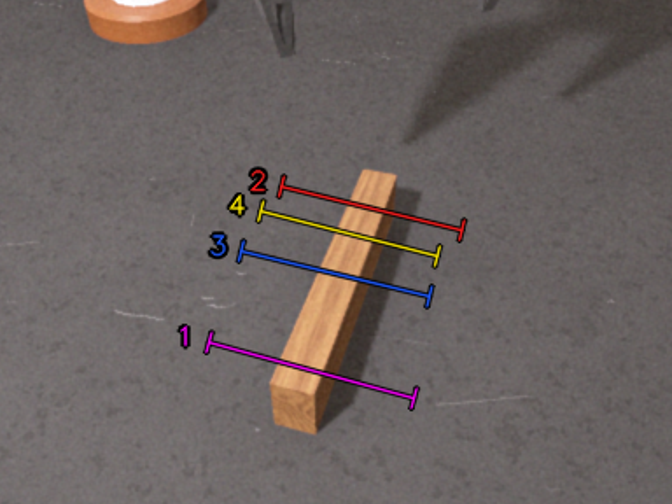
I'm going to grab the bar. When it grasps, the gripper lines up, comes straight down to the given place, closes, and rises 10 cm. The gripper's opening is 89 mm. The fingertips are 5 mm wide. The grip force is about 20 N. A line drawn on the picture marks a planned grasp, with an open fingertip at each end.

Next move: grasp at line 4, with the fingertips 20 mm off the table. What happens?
It's held firmly, and lifts cleanly.
